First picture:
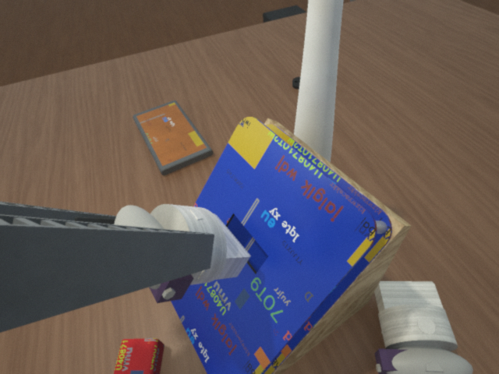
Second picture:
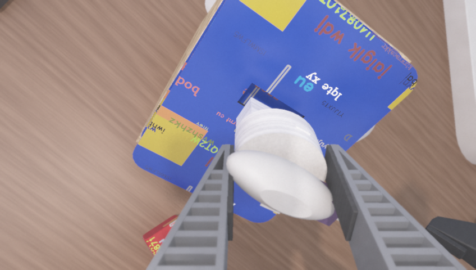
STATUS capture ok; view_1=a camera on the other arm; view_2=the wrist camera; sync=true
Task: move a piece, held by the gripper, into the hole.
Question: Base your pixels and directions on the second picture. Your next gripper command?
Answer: Tilt the piece's rear end 2.4 deg away from the viewer, pivoting on its tip. Roll it 2.9 deg clockwise, as seen from its rear end. Then guide it straight in.
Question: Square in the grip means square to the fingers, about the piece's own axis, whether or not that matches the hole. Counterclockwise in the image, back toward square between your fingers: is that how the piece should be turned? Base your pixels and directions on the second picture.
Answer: Yes
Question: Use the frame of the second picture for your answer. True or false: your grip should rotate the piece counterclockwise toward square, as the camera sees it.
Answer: True
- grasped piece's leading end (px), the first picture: (227, 243)
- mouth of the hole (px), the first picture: (243, 242)
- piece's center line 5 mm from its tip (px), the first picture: (219, 243)
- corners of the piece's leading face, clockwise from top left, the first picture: (216, 215), (250, 255), (238, 274), (206, 232)
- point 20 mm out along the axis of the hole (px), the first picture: (212, 244)
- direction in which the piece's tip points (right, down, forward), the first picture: [0.65, 0.13, 0.75]
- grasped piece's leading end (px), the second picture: (272, 122)
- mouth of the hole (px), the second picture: (271, 109)
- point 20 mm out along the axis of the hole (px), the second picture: (274, 133)
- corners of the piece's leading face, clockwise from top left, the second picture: (251, 97), (306, 127), (291, 145), (238, 117)
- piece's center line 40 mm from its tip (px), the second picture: (282, 182)
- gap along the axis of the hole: 11.2 mm
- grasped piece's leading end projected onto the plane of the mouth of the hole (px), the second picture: (271, 109)
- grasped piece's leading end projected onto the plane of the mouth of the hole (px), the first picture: (243, 242)
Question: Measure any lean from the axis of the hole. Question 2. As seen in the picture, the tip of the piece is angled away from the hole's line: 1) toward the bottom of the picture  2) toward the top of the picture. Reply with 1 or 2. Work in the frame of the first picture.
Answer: 1
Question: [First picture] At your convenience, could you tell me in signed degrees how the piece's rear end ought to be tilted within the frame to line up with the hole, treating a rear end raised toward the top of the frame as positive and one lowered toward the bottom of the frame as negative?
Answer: -2.2°
